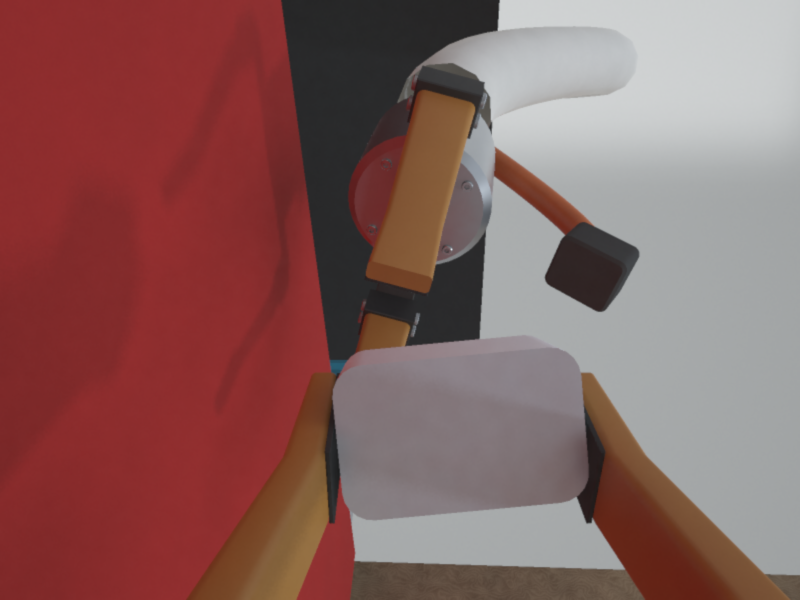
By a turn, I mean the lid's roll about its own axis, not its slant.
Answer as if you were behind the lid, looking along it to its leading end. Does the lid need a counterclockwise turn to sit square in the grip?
no
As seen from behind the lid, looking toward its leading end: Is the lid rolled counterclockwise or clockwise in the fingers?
counterclockwise
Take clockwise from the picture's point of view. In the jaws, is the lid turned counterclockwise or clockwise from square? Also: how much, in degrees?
5° counterclockwise
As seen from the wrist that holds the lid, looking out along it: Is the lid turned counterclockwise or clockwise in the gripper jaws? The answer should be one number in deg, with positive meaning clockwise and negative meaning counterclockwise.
-5
